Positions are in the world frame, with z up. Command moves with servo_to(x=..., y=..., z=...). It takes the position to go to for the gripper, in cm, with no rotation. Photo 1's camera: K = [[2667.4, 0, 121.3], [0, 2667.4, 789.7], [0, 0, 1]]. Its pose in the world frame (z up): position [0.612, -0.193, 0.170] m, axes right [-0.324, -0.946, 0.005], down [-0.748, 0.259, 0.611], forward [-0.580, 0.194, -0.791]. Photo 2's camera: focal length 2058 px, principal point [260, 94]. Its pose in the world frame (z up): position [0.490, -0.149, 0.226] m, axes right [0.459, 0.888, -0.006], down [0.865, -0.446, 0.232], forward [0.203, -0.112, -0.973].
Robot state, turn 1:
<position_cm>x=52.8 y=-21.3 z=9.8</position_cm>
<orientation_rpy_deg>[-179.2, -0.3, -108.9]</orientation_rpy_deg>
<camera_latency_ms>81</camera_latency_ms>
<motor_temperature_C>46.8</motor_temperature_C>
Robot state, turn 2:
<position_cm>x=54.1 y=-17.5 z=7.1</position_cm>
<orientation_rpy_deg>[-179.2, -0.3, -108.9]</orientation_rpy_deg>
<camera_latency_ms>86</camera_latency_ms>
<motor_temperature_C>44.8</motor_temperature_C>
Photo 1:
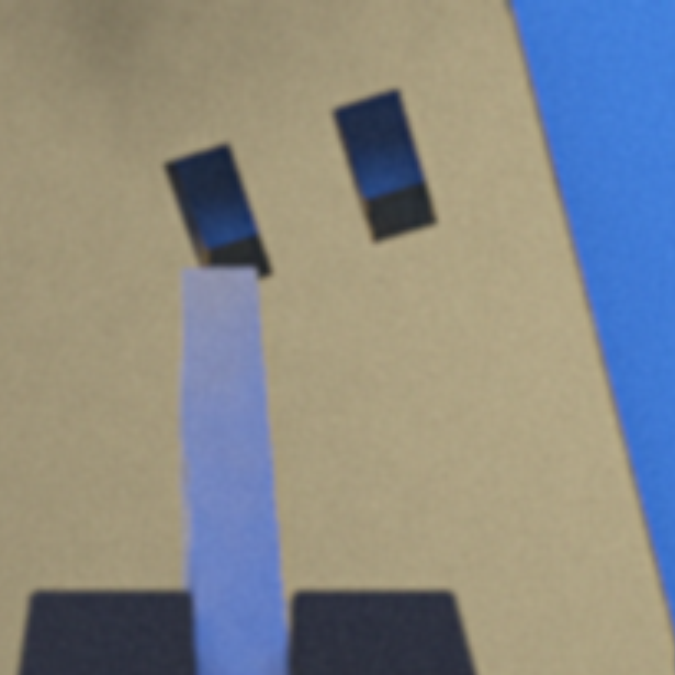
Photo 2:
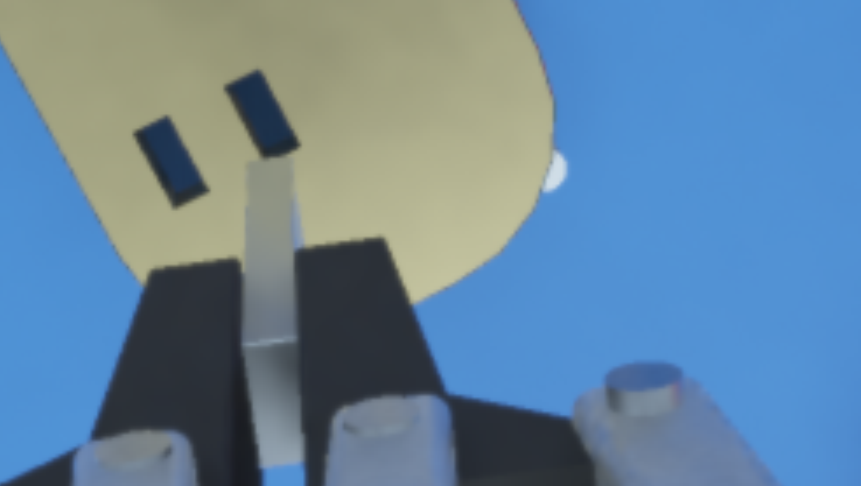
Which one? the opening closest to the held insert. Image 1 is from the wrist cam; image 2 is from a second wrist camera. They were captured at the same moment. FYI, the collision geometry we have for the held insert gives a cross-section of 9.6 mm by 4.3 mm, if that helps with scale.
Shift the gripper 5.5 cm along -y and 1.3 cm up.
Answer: servo_to(x=54.1, y=-23.0, z=8.4)

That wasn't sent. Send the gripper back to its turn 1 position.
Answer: servo_to(x=52.8, y=-21.3, z=9.8)

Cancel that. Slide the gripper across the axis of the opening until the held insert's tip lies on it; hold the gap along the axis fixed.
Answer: servo_to(x=53.8, y=-17.5, z=7.1)
